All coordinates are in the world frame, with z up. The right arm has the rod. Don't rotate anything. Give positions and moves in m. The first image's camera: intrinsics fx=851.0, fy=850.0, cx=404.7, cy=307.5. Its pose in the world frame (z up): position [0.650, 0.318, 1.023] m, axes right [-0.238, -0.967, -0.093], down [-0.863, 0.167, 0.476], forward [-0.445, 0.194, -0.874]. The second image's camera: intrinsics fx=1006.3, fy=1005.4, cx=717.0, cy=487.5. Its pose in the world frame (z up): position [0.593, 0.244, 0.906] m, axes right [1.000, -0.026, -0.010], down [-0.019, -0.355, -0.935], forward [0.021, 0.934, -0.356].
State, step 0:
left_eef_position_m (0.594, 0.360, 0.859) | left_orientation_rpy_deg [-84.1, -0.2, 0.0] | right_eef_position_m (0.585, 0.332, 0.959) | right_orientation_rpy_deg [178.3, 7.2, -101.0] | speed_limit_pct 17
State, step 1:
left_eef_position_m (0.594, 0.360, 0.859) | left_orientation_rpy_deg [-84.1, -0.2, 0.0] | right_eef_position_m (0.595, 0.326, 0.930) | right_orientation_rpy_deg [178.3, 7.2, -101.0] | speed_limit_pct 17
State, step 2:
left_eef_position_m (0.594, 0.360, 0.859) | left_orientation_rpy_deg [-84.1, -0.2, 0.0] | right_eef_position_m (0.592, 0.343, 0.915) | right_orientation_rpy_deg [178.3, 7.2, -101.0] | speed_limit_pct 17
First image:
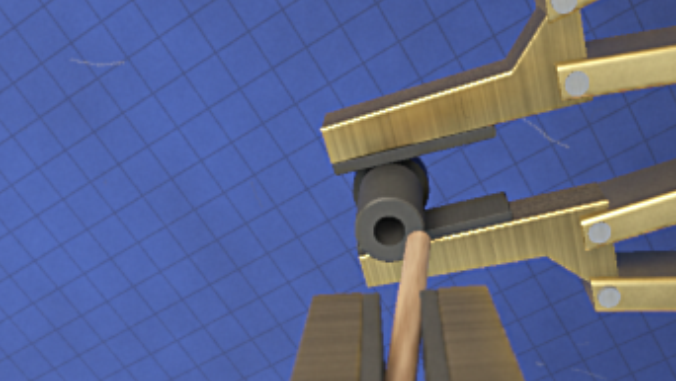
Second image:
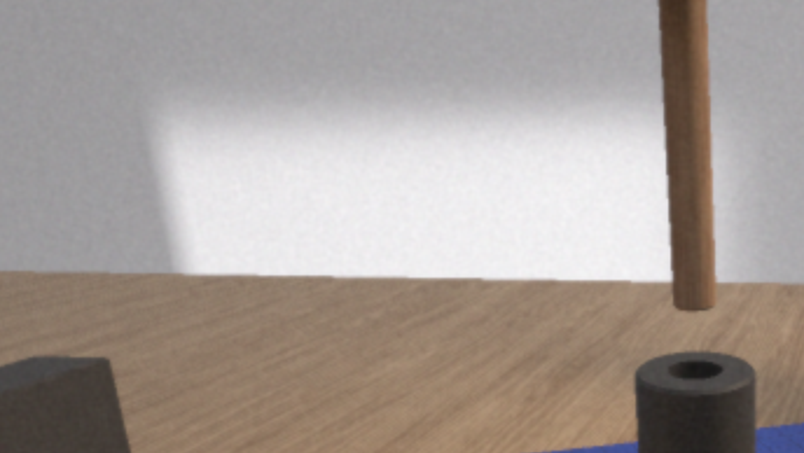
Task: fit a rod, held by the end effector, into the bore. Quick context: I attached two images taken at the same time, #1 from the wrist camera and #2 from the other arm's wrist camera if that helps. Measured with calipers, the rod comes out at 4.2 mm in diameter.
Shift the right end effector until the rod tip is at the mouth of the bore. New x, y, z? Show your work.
Now at (0.592, 0.343, 0.915)
Move by (0.000, 0.006, -0.008)
x: 0.592 + 0.000 = 0.592
y: 0.343 + 0.006 = 0.349
z: 0.915 - 0.008 = 0.907
Answer: (0.592, 0.349, 0.907)
